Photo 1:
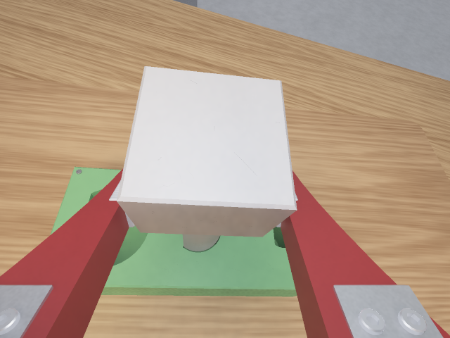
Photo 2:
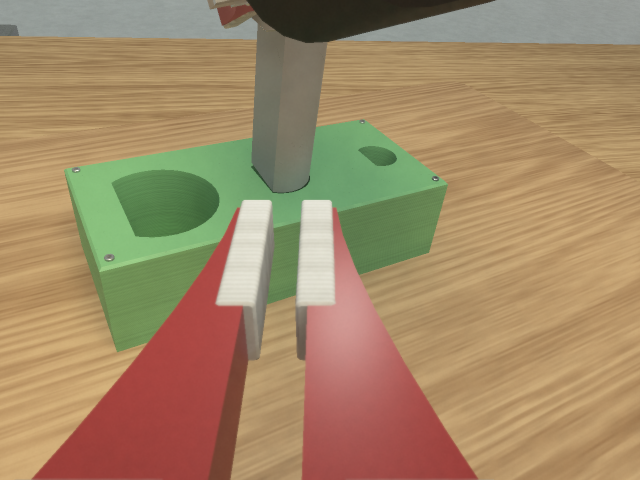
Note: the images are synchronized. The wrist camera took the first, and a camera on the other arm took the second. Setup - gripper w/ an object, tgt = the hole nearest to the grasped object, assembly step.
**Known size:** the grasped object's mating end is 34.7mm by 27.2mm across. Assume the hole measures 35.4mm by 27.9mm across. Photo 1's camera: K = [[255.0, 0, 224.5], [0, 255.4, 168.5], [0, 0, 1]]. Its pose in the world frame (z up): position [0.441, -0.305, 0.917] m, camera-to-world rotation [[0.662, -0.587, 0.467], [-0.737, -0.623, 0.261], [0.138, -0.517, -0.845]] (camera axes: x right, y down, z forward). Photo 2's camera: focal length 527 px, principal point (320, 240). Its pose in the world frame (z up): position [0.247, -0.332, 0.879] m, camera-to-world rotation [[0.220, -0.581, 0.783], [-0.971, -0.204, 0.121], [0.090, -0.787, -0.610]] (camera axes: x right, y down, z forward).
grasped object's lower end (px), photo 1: (198, 227)
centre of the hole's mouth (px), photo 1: (198, 228)
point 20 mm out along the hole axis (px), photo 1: (199, 219)
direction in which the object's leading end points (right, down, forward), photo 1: [-0.13, 0.44, 0.89]
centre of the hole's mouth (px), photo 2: (278, 175)
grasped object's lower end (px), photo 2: (278, 173)
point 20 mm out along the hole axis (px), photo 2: (279, 143)
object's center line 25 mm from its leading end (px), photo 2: (281, 133)
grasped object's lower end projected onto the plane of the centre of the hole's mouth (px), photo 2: (277, 175)
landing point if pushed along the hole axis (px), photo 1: (198, 228)

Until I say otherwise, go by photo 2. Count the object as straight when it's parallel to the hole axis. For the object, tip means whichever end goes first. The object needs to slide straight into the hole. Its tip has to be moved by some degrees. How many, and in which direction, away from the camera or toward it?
5 degrees, toward the camera.

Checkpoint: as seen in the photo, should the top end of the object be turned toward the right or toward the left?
left

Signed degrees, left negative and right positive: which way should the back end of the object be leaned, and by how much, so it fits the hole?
-2°

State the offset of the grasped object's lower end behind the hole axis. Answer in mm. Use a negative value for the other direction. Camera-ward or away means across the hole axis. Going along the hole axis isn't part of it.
0.2

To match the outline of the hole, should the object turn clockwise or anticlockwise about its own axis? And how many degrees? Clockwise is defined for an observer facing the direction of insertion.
0°

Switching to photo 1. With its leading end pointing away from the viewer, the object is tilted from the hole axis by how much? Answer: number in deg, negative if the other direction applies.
5

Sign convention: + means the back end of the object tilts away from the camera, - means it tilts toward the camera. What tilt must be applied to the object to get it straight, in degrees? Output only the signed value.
+5

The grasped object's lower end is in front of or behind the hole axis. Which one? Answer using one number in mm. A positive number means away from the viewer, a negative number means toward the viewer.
0.3
